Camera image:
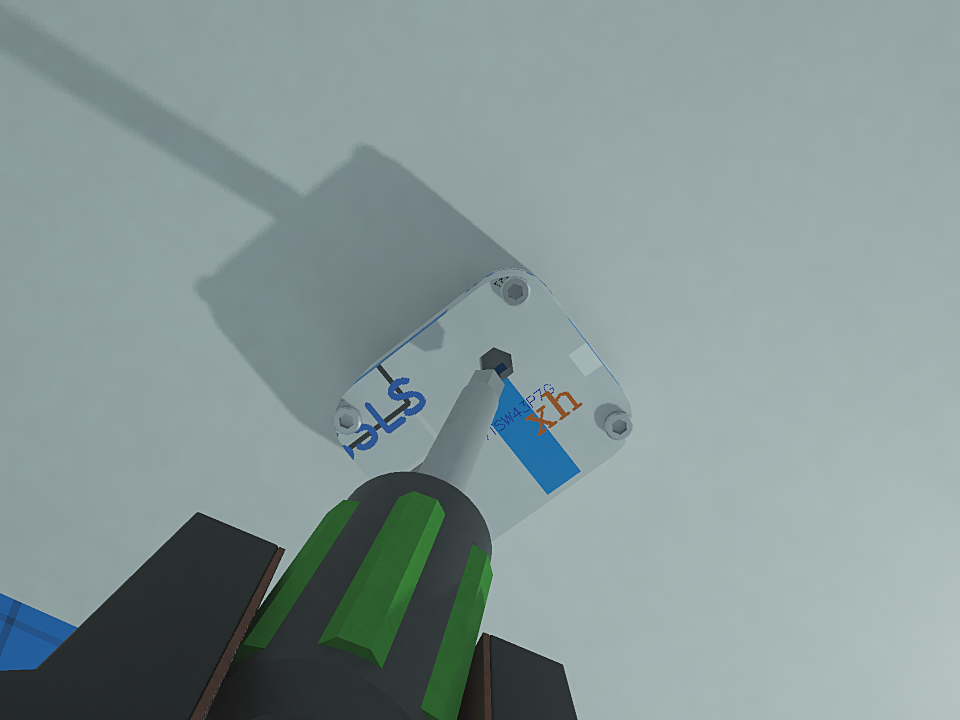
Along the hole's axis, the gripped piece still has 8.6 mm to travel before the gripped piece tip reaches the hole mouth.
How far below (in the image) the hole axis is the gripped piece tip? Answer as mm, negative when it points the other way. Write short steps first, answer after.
Tip at [486, 384], hole at [496, 365]
Gap along the axis ≈ 8.6 mm
Pushed straight in, it lands at [487, 375]
Its miss has a component of 10.3 px down in the image
Scale that way ≈ 4.28 px/mm
Offset = 10.3 / 4.28 = 2.4 mm
=> 2.4
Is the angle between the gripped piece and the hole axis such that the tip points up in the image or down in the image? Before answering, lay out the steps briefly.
Tip at [486, 384]
50 mm back along its center line: [436, 492]
If it were straight, that would be at [475, 460]
The difference has a component of 33.9 px down in the image
At about 6.22 px/mm, that's 33.9 / 6.22 = 5.5 mm
Its rear end leans asin(5.5 / 50) = 6° that way, so its tip points up in the image
=> up
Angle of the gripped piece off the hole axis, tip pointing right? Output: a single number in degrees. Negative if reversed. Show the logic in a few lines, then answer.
Tip at [486, 384]
50 mm back along its center line: [436, 492]
If it were straight, that would be at [475, 460]
The difference has a component of 39.1 px left
At about 6.54 px/mm, that's 39.1 / 6.54 = 6.0 mm
Its rear end leans asin(6.0 / 50) = 7° that way, so its tip points right
=> 7
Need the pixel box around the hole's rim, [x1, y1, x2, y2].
[478, 348, 513, 382]
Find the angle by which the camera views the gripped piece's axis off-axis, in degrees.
21
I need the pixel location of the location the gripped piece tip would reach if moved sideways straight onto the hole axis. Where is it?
[495, 373]
